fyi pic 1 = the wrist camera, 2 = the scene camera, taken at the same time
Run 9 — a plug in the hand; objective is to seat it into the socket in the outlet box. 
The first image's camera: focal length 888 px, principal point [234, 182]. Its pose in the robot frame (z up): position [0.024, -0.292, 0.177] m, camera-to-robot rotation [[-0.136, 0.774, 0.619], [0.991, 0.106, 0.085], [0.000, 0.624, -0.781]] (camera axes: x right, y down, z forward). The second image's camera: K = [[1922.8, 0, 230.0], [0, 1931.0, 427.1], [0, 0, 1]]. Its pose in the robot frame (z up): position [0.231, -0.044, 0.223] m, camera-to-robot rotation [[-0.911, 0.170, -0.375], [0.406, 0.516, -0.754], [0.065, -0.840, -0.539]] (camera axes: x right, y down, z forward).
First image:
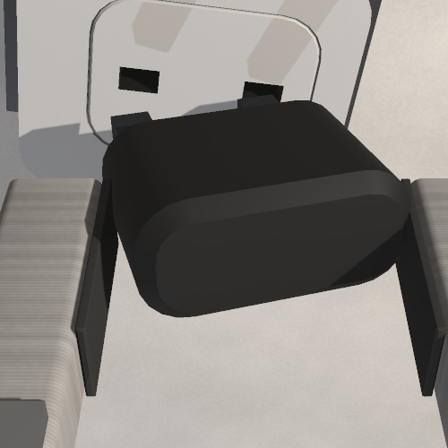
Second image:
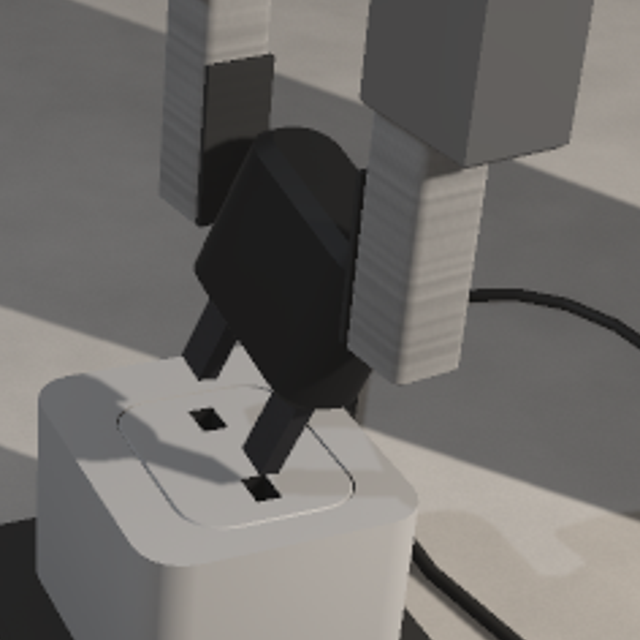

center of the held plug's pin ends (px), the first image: [192, 114]
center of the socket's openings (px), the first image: [200, 87]
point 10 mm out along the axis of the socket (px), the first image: [199, 119]
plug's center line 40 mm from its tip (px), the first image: [265, 224]
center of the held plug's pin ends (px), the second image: [228, 415]
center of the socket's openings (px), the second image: [233, 452]
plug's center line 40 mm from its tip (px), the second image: [325, 232]
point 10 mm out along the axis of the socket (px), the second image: [237, 402]
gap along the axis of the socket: 7.2 mm
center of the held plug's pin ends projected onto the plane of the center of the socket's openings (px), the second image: [225, 450]
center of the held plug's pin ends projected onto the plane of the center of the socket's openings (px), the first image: [194, 92]
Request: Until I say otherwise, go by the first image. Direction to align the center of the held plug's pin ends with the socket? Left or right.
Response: right
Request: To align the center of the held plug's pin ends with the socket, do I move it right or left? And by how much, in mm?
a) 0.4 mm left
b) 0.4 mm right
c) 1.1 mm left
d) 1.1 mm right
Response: d
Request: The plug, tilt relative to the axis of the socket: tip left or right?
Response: left
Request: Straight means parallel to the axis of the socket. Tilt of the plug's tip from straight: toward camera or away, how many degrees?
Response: Away, 13.2°
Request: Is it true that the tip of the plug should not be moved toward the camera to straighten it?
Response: No
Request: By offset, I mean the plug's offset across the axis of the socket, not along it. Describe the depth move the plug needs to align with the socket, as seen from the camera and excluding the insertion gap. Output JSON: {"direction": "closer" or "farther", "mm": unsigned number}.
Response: {"direction": "closer", "mm": 1.1}
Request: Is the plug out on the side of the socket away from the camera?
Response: Yes
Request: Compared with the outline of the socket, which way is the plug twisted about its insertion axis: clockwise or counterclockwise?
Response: It's twisted counterclockwise.
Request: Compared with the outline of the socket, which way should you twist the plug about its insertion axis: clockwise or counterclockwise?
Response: Twist it clockwise.
